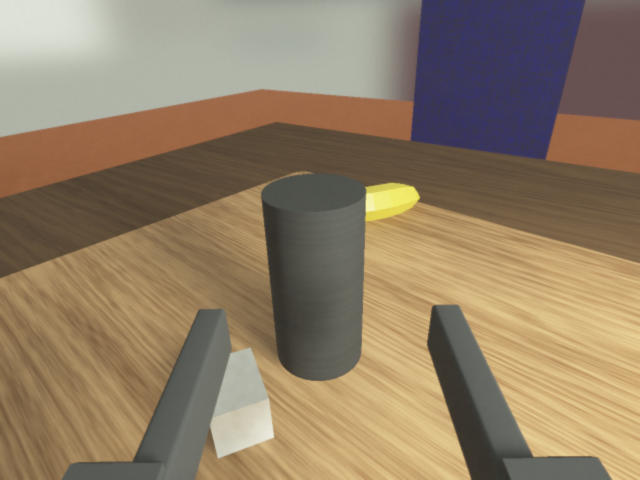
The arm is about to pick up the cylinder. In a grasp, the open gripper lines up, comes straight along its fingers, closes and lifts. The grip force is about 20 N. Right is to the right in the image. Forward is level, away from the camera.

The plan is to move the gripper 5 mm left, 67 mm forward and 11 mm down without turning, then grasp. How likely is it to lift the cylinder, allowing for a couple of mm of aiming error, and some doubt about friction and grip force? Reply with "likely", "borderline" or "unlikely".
likely
